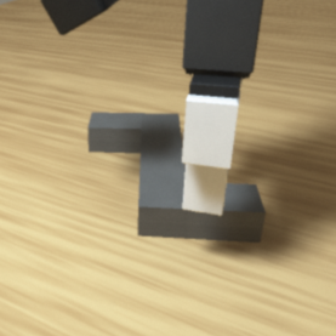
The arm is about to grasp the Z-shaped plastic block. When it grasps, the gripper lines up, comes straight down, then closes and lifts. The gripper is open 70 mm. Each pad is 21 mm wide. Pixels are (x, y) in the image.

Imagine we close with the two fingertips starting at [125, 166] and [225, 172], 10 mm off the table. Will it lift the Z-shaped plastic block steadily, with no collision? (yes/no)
yes
